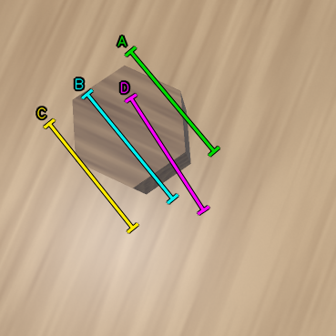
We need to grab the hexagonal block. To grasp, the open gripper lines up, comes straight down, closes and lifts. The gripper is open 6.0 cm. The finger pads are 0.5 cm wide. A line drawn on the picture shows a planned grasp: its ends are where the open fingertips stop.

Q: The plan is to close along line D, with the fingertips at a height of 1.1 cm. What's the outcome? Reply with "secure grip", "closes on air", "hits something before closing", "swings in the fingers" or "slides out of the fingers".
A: hits something before closing
